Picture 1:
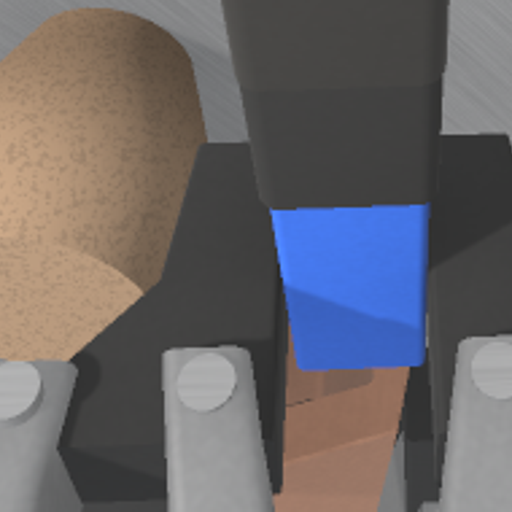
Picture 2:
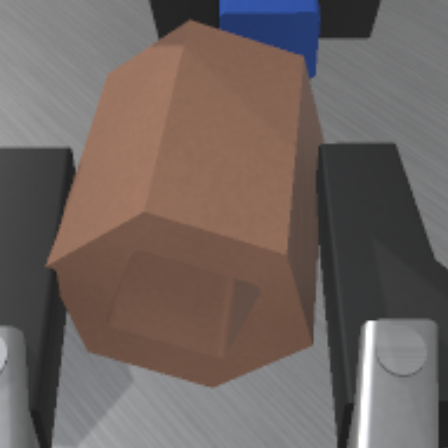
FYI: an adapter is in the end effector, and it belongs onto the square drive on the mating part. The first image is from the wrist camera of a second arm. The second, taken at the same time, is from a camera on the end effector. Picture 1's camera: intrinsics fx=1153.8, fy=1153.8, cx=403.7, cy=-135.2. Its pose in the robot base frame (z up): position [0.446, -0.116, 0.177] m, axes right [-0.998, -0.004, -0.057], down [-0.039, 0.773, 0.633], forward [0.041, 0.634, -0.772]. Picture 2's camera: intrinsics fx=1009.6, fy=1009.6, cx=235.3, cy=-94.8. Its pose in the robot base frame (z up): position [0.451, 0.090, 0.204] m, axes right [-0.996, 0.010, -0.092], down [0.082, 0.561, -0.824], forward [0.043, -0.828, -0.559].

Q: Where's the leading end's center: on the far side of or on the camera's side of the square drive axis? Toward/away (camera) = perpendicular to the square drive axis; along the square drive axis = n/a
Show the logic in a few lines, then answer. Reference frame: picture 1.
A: Picture 1: leading end at [300, 341], square drive at [360, 305]
Picture 2: leading end at [217, 106], square drive at [268, 47]
Let g be the gap along the axis, d the offset away from picture 1's camera, and s the offset to the right in picture 1
s ≈ -6.6 mm
In picture 1 it looks 3.1 mm out along the axis: 0.41 g - 0.91 d - 0.06 s = 3.1
In picture 2 it looks 6.8 mm out along the axis: 0.74 g + 0.66 d + 0.12 s = 6.8
Solving: g = 9.2 mm, d = 1.2 mm
=> far side
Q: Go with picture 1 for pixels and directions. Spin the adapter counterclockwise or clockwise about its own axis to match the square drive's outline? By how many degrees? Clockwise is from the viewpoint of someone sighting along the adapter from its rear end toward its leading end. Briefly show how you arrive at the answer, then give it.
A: Across its leading end, its midline runs from [179, 372] to [413, 311]
Matched to the square drive, that would run from [177, 338] to [420, 344]
So it's rolled about 17° clockwise
=> counterclockwise, 17°
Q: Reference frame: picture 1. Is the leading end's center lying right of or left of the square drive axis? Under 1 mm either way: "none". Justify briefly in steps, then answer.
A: Leading end at [300, 341], square drive at [360, 305]
Gap along the axis ≈ 9.2 mm
Pushed straight on, it lands at [294, 303]
Its miss has a component of 65.3 px left
Scale that way ≈ 9.87 px/mm
Offset = 65.3 / 9.87 = 6.6 mm
=> left
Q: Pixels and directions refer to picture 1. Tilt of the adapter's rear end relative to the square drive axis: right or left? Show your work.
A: Leading end at [300, 341]
20 mm back along its center line: [287, 430]
If it were straight, that would be at [311, 410]
The difference has a component of 24.9 px left
At about 8.49 px/mm, that's 24.9 / 8.49 = 2.9 mm
Its rear end leans asin(2.9 / 20) = 8° that way, so its leading end points right
=> left
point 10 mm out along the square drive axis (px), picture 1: [362, 345]
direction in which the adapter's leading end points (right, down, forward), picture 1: [0.13, -0.78, -0.61]
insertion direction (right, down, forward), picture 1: [0.00, -0.71, -0.71]
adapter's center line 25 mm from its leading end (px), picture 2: [185, 280]
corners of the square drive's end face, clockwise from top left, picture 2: [219, 13], [320, 12], [315, 78], [219, 80]
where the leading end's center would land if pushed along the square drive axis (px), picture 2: [216, 49]
